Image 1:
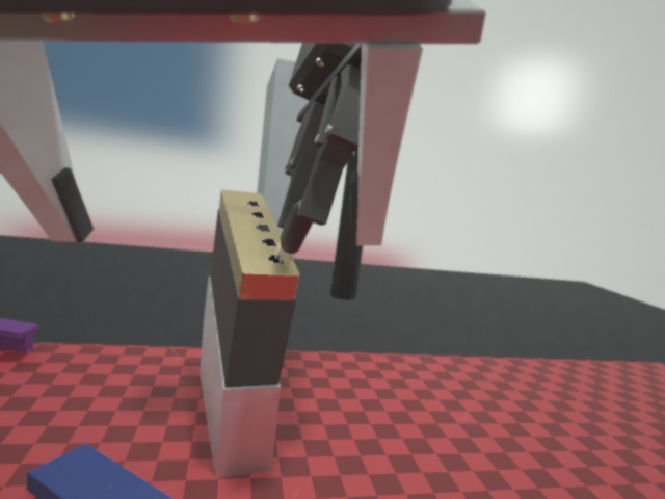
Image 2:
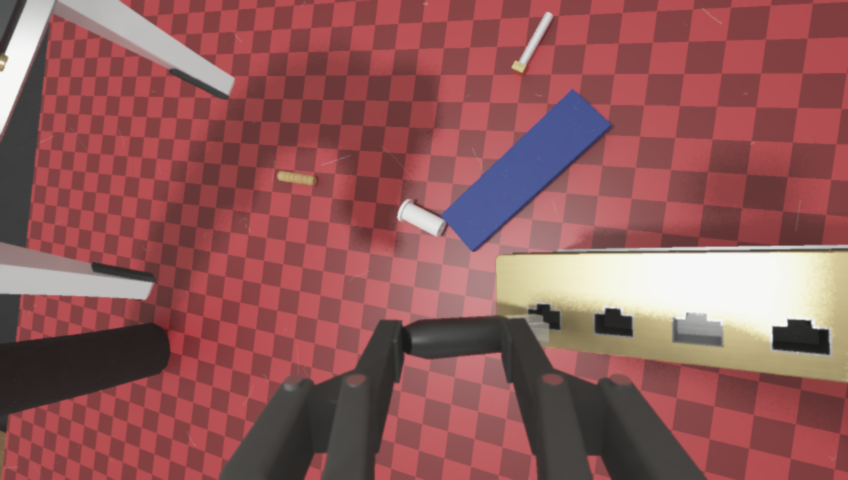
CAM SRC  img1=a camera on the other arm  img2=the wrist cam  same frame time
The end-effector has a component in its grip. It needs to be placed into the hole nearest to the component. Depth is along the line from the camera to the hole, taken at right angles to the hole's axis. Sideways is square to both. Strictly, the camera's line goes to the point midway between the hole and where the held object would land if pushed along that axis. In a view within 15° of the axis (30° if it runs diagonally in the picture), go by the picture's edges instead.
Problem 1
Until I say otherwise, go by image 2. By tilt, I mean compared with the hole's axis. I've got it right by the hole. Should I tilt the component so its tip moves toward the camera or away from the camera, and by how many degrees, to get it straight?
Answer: Tip away from the camera, 29°
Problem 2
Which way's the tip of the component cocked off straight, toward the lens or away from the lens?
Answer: Toward
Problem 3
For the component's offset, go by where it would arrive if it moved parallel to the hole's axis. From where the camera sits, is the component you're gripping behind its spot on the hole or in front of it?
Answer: Behind
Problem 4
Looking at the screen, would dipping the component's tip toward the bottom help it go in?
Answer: No
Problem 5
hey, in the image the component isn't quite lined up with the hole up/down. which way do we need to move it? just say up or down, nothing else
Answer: up
